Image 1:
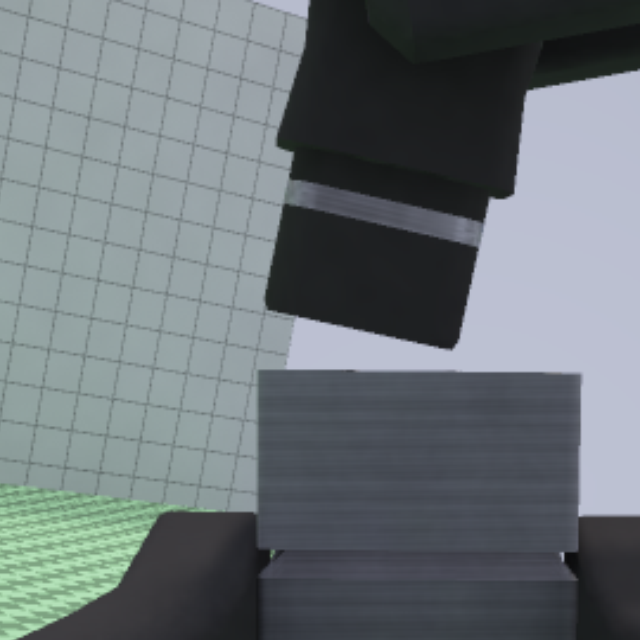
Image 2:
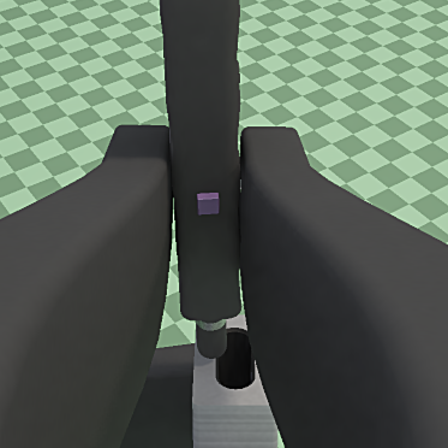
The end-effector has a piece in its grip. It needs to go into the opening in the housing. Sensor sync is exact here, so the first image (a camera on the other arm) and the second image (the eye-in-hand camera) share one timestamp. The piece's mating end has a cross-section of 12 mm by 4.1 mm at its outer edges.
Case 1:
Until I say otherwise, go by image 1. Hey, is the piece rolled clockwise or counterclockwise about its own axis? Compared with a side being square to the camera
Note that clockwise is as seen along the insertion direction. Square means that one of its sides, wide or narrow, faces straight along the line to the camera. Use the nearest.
Counterclockwise
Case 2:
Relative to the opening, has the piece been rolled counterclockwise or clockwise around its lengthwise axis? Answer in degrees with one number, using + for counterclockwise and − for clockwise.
4
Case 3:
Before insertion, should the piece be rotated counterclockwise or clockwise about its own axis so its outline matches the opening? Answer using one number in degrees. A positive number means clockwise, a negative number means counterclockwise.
4
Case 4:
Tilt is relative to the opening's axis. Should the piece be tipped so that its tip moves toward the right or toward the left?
Its tip should move toward the right.
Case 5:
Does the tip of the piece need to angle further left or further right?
Further right
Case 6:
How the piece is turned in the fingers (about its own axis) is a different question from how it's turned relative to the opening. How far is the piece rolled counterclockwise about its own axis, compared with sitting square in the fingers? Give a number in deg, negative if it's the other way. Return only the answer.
4
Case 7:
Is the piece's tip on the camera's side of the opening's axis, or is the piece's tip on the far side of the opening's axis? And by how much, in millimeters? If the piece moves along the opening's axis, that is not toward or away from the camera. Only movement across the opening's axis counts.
Camera's side, 3 mm
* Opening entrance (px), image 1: [419, 371]
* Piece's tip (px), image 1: [359, 330]
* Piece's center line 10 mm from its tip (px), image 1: [394, 164]
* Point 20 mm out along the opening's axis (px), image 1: [422, 41]
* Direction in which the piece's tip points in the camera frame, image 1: [-0.21, 0.97, 0.12]
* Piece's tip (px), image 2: [210, 327]
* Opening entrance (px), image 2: [235, 356]
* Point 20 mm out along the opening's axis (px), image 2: [236, 236]
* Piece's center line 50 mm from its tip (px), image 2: [198, 21]
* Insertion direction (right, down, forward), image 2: [0.00, 0.89, 0.46]
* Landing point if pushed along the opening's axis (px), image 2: [210, 340]
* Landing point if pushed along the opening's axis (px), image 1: [359, 370]
